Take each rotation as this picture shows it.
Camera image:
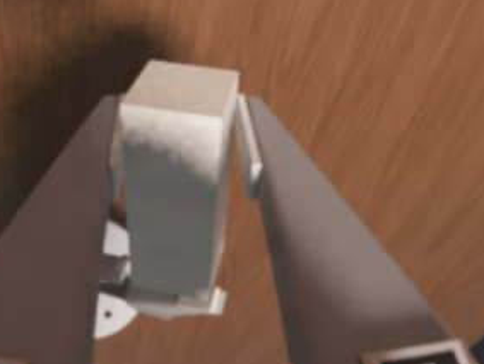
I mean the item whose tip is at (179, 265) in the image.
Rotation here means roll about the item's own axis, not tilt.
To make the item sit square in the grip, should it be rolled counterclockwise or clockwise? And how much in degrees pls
counterclockwise, 15.4°
